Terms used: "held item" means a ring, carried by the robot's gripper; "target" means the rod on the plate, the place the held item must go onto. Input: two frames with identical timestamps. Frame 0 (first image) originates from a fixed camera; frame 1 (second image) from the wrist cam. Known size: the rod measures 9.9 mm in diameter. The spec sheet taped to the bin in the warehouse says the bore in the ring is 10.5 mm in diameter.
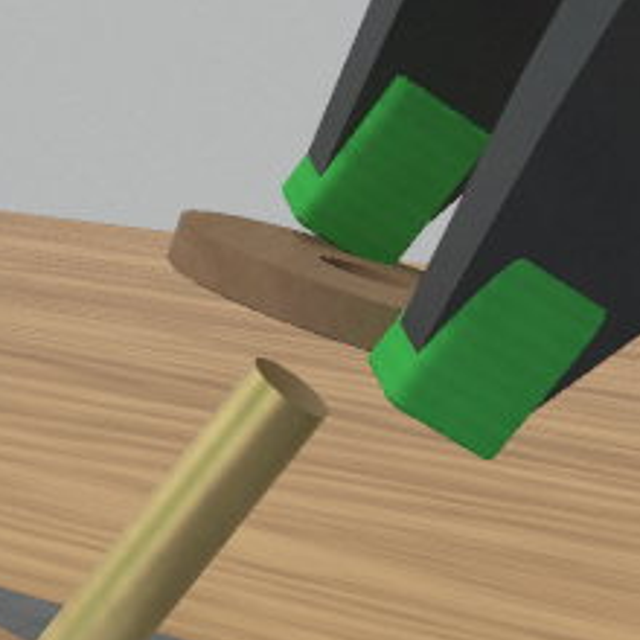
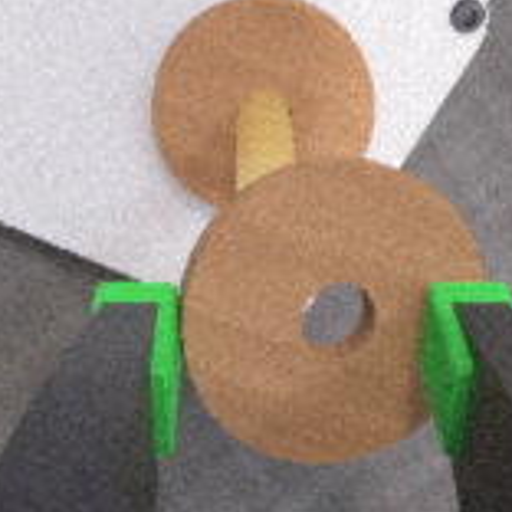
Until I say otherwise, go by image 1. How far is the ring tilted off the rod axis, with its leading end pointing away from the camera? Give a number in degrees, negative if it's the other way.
-5
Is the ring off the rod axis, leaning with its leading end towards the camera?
yes
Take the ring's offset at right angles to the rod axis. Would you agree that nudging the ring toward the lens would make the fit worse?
No
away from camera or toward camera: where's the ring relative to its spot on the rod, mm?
away from camera, 8.6 mm
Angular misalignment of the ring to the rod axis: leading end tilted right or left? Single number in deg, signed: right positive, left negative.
19
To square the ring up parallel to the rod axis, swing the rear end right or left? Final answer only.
right
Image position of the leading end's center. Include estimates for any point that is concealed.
(349, 316)
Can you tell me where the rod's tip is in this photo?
(291, 387)
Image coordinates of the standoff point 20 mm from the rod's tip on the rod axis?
(406, 242)
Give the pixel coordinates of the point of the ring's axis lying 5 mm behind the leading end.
(364, 273)
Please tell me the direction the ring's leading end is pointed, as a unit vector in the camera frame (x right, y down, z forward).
[-0.29, 0.93, 0.22]
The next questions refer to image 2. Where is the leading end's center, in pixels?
(326, 309)
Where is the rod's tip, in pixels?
(270, 255)
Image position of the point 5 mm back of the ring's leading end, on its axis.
(338, 320)
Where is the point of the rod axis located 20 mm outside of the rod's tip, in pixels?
(275, 334)
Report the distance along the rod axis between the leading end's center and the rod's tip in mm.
8.0 mm
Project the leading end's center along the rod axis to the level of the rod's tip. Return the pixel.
(322, 279)
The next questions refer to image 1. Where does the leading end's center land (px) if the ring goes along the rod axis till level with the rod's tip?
(306, 372)
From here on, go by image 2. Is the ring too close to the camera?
No.
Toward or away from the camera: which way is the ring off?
Away from the camera
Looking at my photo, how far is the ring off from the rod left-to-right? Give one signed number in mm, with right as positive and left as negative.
+7.1 mm
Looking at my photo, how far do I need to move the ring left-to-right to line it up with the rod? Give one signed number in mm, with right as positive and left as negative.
-7.1 mm
